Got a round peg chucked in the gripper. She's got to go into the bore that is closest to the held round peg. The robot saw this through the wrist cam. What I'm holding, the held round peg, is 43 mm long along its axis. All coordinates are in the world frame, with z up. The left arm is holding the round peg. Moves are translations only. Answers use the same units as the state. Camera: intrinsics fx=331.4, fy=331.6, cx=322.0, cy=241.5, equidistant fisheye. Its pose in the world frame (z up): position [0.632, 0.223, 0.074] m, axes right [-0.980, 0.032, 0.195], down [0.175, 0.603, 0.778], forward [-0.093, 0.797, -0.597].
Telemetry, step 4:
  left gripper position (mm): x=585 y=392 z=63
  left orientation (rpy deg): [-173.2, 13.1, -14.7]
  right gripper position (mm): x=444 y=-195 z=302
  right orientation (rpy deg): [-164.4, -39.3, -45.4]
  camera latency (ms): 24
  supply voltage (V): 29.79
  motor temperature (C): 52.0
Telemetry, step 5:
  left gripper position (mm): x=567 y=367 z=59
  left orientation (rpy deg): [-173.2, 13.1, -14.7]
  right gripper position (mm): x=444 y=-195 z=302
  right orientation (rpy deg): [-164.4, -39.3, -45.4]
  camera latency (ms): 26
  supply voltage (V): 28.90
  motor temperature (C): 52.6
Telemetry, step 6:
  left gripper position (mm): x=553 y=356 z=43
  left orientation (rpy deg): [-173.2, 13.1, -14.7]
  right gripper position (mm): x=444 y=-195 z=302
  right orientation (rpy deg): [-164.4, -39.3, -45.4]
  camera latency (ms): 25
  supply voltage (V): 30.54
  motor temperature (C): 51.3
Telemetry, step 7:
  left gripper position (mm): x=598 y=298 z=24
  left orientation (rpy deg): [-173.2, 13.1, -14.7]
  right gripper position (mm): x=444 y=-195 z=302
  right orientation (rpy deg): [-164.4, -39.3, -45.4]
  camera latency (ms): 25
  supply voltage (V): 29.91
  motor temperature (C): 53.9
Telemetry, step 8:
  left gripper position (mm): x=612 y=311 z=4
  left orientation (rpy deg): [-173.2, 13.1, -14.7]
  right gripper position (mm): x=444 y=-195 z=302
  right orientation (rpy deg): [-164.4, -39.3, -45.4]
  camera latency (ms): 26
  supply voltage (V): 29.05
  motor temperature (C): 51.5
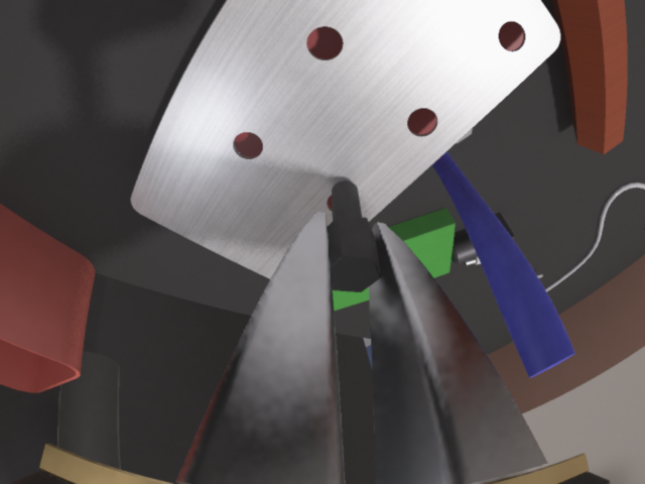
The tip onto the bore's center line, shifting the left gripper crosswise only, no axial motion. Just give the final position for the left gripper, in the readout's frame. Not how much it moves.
x=614 y=319 z=5
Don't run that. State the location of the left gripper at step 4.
x=585 y=392 z=63
